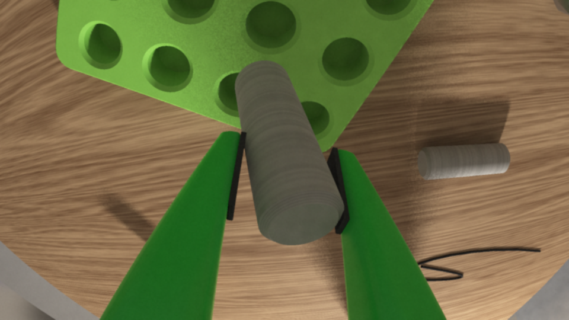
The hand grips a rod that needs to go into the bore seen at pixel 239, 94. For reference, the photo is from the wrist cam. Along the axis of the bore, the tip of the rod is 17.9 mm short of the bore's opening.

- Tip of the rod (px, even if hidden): (261, 82)
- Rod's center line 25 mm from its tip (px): (273, 122)
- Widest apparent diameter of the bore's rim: 45 px
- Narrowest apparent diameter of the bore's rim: 39 px
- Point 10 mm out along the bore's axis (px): (236, 106)
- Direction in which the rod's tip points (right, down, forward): [-0.21, -0.68, 0.70]
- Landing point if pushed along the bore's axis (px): (264, 62)
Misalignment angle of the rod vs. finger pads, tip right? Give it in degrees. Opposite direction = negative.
-12
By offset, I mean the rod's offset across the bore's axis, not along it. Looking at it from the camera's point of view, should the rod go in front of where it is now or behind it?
behind
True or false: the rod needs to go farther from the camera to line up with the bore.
True
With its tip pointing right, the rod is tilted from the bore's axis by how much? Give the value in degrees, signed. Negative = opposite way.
-12
